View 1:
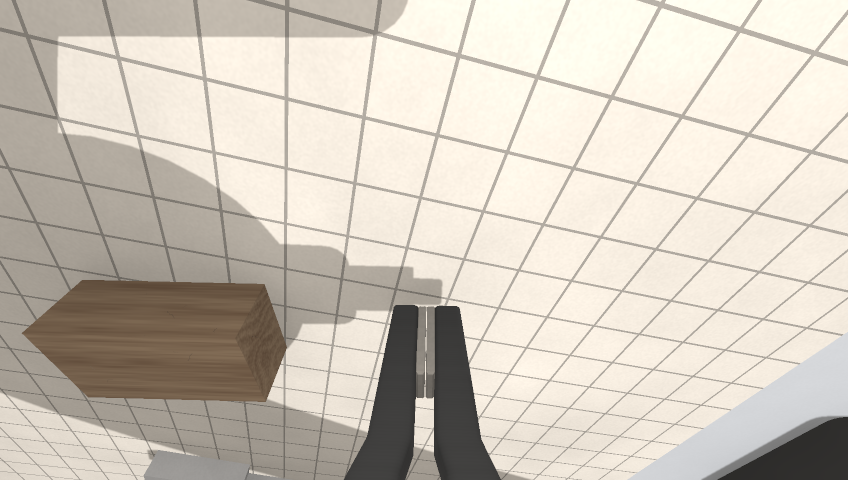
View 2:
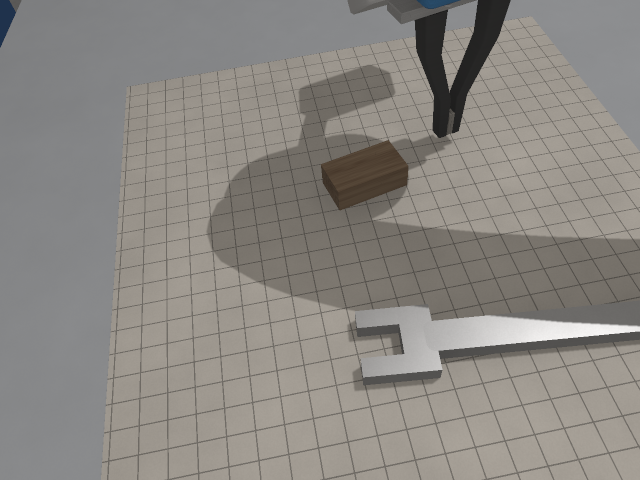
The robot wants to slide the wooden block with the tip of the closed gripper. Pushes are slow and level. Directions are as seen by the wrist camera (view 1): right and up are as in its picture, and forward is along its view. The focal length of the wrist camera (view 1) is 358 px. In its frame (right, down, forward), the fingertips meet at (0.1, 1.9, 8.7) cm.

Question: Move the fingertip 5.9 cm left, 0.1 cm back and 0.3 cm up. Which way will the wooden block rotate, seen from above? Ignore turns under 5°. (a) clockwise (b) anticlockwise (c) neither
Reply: b

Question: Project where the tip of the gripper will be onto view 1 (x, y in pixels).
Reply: (180, 307)

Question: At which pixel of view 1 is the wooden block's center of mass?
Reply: (174, 341)
